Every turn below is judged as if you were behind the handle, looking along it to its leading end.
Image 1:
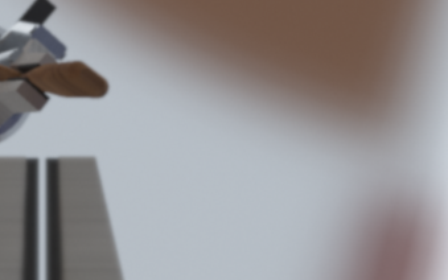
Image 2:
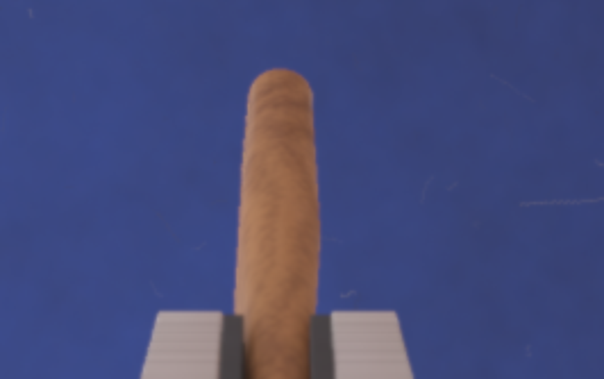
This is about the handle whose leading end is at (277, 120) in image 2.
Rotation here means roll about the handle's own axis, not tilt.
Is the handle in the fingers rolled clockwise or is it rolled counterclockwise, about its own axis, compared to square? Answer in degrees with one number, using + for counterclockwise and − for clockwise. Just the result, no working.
-5

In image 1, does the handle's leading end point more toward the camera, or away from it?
toward
